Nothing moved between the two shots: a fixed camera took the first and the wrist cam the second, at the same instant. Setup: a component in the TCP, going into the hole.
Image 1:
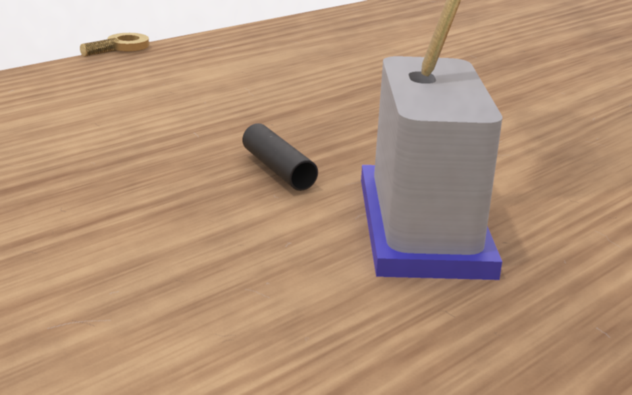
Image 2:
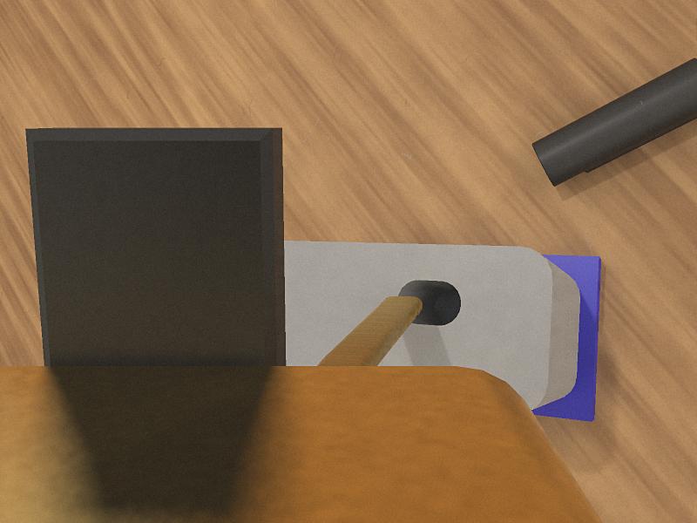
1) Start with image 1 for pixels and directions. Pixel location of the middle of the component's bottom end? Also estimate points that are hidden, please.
x=424, y=74

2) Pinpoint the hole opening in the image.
x=422, y=77

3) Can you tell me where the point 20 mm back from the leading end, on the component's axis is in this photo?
x=440, y=33

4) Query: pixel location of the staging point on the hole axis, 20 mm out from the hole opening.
x=426, y=35

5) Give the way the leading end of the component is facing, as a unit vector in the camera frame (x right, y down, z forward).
[-0.33, 0.90, 0.29]

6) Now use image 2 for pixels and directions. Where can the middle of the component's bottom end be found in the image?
x=406, y=301

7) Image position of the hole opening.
x=428, y=302

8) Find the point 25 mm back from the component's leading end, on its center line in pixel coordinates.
x=383, y=325

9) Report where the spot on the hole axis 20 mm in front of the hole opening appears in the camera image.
x=404, y=297

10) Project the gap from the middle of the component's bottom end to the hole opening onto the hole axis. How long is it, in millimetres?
3 mm

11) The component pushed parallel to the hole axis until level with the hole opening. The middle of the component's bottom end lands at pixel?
x=409, y=302

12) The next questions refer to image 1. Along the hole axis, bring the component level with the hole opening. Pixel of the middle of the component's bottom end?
x=424, y=81

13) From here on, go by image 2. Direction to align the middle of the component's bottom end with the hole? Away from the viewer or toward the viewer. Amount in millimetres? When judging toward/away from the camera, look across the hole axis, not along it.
5 mm toward

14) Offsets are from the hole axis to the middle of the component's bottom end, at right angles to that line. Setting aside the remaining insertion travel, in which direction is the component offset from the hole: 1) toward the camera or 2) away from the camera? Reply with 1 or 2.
2

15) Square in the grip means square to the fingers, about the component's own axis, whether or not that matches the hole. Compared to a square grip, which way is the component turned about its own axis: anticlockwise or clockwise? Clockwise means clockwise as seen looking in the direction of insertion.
Anticlockwise

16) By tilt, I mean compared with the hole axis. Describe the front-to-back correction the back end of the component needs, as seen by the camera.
Leaning away from the camera

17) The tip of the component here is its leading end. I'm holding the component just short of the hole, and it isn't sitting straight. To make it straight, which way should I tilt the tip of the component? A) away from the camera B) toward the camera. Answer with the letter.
B

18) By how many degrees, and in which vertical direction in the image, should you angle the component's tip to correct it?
16° down

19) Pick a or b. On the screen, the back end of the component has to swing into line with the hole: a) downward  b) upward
b
